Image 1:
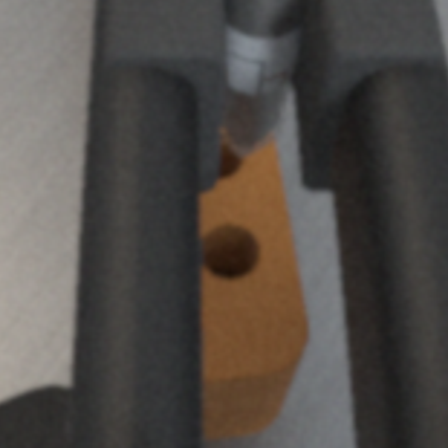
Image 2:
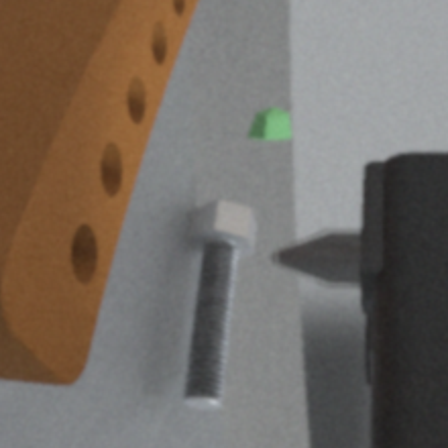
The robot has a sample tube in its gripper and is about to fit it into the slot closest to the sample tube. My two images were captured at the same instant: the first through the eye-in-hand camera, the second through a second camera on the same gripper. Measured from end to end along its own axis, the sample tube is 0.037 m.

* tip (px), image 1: [243, 149]
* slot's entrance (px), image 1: [229, 251]
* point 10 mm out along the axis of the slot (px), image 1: [233, 222]
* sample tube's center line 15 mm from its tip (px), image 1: [252, 79]
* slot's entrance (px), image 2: [84, 254]
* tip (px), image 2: [273, 257]
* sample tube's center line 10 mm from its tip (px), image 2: [342, 258]
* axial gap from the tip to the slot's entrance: 30.1 mm
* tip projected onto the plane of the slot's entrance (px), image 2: [85, 255]
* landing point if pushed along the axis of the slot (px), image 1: [231, 252]

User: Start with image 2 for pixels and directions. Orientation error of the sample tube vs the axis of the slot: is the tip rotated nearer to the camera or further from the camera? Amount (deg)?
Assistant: 0°

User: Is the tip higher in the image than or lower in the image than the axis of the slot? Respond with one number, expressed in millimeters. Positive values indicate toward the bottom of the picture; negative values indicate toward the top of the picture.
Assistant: 0.2

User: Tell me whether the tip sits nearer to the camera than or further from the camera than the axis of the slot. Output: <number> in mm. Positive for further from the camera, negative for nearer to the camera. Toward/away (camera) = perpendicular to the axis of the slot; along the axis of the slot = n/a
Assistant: 0.1
